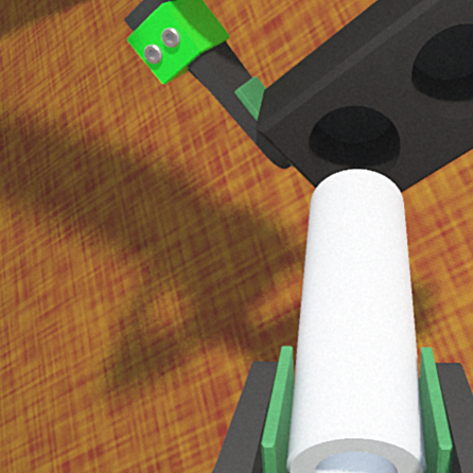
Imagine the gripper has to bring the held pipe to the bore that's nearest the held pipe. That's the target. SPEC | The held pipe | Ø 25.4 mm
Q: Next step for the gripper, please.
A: Shift the held pipe 1.8 mm to the near side. Then guide it straight in.
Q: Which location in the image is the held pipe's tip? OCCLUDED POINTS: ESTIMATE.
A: (356, 208)
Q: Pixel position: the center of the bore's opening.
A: (354, 147)
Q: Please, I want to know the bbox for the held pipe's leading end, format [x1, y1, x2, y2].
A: [310, 169, 403, 243]
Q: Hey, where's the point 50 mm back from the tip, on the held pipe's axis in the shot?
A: (356, 354)
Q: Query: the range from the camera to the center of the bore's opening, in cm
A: 19.3 cm
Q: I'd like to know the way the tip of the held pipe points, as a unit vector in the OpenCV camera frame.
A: [0.03, -0.67, 0.74]
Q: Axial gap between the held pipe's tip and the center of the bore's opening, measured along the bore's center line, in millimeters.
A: 28.0 mm
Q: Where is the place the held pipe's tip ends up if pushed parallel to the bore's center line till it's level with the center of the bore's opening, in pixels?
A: (356, 152)
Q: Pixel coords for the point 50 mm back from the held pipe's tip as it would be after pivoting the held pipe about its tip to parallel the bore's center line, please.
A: (356, 352)
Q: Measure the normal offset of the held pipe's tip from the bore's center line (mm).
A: 1.9 mm
